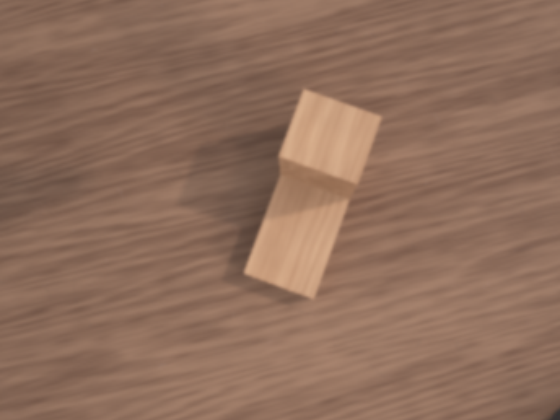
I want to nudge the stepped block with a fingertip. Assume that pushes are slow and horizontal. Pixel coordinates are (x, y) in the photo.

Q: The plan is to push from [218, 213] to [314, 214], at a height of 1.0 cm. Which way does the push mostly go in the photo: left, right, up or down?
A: right

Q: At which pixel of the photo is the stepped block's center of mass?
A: [318, 175]

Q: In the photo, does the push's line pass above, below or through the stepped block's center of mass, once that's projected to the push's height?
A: Below it

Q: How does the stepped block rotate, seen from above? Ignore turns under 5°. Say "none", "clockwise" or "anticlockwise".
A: anticlockwise
